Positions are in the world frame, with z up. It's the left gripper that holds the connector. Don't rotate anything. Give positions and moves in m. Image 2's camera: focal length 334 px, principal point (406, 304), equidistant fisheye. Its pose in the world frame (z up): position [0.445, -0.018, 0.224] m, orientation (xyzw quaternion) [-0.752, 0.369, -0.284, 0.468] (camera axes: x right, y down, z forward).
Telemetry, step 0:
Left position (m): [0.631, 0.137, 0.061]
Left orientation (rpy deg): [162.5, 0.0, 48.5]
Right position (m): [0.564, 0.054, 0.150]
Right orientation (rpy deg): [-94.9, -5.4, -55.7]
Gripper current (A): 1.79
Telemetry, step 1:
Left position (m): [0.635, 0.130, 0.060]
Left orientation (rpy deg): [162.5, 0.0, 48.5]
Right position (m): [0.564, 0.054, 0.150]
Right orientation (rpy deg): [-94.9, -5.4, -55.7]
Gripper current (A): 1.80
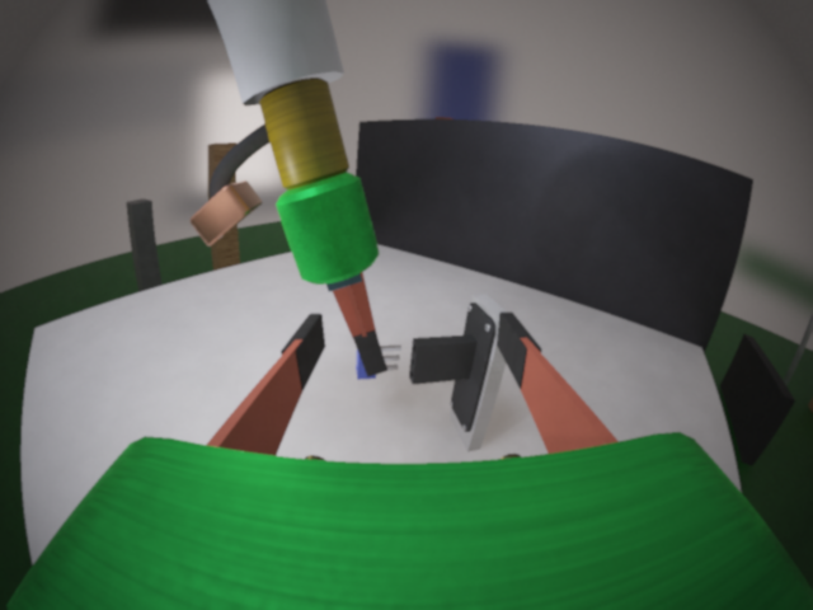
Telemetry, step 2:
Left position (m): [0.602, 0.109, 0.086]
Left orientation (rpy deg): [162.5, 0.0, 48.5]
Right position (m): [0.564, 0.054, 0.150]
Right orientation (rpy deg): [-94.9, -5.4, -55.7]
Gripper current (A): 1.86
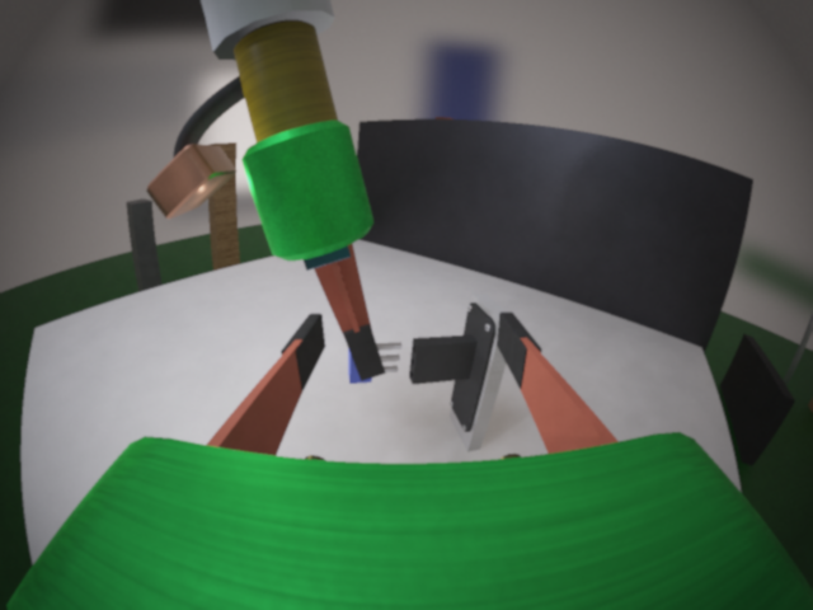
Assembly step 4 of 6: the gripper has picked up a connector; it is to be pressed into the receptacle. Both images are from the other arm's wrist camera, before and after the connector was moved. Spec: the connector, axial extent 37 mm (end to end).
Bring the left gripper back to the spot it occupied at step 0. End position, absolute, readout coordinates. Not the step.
[0.631, 0.137, 0.061]

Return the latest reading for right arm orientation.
[-94.9, -5.4, -55.7]
